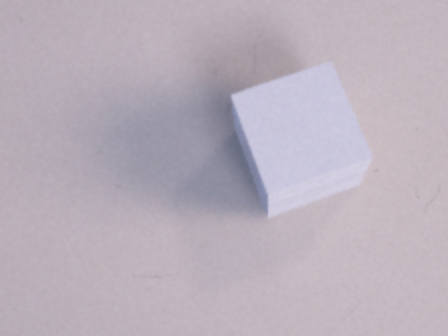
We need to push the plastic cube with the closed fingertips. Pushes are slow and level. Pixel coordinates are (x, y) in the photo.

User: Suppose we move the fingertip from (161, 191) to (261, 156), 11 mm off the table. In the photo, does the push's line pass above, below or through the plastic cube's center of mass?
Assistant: Through it

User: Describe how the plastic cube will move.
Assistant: It slides along with almost no turn.
